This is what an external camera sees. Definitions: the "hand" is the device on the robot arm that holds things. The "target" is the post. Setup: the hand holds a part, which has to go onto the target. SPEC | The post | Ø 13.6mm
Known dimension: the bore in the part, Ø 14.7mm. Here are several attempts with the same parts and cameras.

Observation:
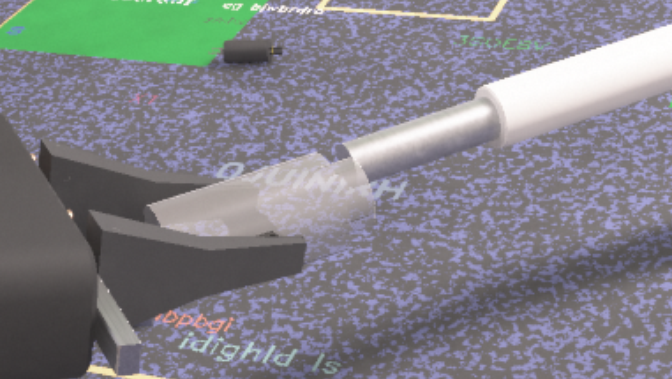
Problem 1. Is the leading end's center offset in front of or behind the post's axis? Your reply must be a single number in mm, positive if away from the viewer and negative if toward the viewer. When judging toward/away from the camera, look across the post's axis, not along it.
-5.2
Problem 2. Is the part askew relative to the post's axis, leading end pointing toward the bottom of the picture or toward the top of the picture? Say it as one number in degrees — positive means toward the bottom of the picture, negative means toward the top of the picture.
+1
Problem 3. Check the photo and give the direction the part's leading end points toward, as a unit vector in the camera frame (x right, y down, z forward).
[0.91, -0.34, 0.25]

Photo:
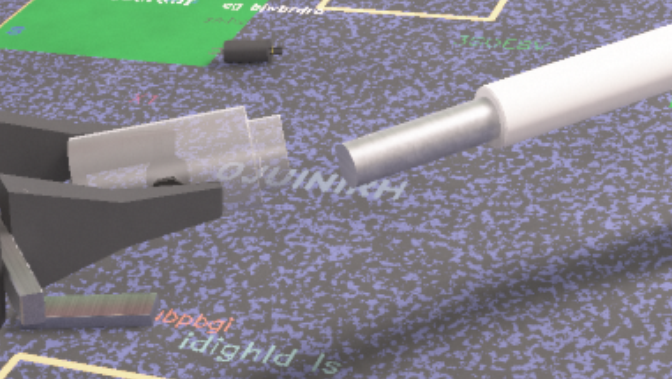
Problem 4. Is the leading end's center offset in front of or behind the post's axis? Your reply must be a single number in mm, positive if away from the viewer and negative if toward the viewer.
+5.3
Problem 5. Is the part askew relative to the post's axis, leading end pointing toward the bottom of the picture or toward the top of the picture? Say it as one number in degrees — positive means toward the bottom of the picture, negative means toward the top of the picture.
+8
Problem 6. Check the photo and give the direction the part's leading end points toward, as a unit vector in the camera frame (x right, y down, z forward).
[0.98, -0.18, 0.00]

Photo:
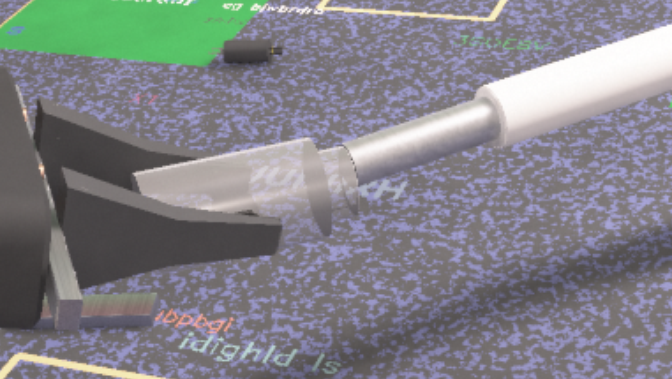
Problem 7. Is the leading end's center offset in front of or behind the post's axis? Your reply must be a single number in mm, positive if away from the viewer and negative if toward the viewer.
-2.0
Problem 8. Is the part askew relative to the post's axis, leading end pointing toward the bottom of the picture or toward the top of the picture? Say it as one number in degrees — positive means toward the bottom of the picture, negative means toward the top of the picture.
+7
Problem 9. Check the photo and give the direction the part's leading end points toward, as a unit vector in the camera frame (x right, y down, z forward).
[0.95, -0.24, 0.20]

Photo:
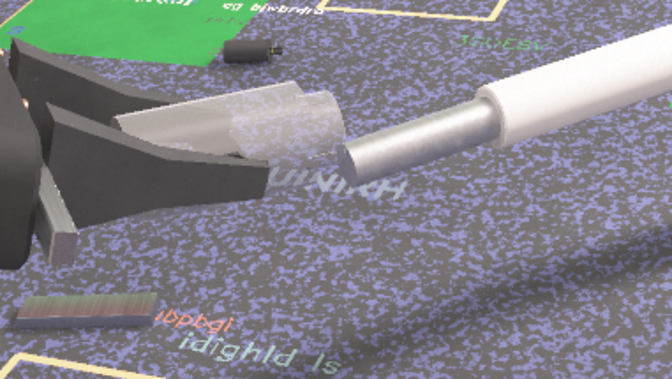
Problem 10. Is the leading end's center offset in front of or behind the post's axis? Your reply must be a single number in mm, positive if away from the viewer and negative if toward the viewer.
-7.4
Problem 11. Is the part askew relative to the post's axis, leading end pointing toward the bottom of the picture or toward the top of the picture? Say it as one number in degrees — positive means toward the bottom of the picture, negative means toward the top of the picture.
+6
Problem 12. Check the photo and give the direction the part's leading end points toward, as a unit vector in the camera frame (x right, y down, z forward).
[0.93, -0.25, 0.27]

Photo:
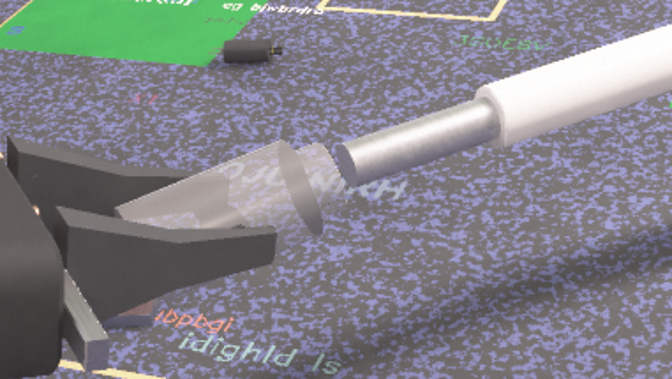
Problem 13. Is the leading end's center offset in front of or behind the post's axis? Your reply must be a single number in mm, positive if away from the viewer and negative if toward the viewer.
-4.4
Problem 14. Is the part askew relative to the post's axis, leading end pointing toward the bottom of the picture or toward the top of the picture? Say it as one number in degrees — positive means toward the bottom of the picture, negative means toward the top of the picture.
-4
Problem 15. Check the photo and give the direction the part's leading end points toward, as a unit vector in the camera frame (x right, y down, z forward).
[0.89, -0.41, 0.20]

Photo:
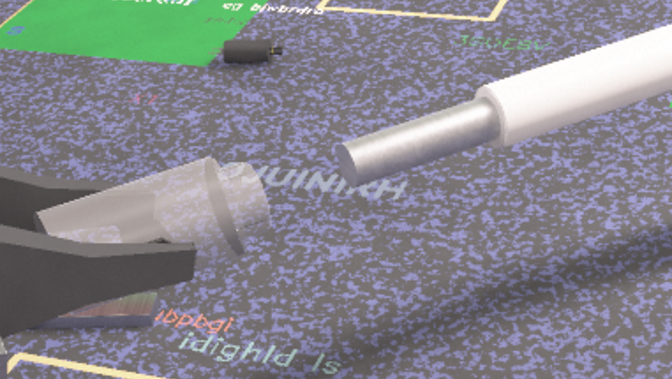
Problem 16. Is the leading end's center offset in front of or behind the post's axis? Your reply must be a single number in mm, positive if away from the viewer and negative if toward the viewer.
0.0
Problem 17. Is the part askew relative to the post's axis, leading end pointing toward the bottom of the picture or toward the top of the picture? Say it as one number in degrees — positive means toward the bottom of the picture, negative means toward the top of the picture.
0
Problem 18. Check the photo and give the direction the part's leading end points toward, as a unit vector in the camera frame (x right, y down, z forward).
[0.90, -0.35, 0.27]
